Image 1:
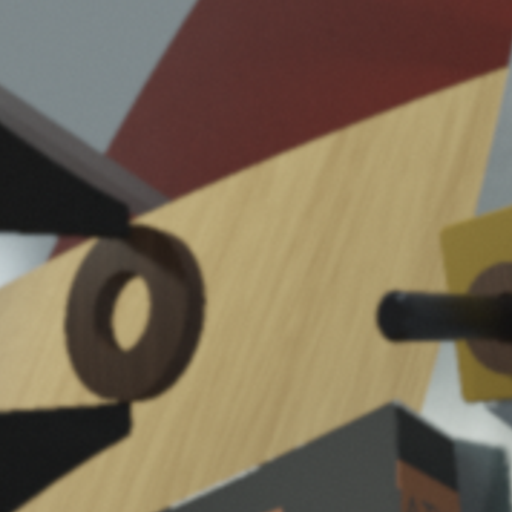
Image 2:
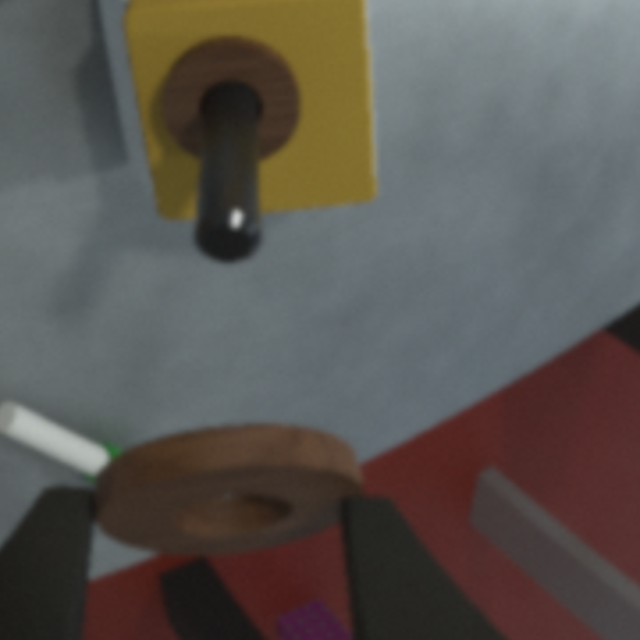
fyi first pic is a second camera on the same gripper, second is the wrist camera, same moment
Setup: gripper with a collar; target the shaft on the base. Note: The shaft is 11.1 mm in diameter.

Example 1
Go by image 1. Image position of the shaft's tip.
(389, 316)

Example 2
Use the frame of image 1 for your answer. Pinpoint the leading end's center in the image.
(140, 315)

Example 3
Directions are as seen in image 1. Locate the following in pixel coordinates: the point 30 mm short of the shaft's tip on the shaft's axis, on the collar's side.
(276, 315)

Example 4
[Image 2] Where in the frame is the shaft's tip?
(227, 243)

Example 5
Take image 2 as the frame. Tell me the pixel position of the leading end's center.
(226, 477)

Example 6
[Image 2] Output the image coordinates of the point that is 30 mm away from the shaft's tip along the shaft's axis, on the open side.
(225, 377)

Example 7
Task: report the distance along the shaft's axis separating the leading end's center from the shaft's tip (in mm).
53.0 mm

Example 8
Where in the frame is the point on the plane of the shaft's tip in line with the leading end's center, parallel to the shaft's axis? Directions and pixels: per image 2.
(229, 207)

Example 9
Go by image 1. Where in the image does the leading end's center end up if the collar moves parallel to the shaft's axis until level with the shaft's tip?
(363, 316)

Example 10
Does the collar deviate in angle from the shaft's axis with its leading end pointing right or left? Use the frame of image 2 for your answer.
left

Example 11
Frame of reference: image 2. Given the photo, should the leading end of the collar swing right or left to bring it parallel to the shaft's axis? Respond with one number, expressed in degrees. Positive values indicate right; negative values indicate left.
8

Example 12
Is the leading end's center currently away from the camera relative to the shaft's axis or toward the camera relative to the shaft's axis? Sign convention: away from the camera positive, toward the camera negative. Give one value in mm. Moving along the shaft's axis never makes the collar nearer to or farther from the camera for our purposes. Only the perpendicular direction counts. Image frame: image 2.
-7.4

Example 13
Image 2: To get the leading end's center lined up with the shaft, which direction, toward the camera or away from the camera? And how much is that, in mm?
away, 7.4 mm

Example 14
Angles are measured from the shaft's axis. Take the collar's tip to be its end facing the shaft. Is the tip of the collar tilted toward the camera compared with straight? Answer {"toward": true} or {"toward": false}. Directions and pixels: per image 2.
{"toward": true}

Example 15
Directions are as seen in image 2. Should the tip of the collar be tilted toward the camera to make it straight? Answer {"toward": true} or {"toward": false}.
{"toward": false}

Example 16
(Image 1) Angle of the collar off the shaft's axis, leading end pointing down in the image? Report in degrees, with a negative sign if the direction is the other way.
8

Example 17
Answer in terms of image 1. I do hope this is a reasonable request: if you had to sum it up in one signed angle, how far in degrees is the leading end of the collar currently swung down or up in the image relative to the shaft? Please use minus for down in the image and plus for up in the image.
-8°
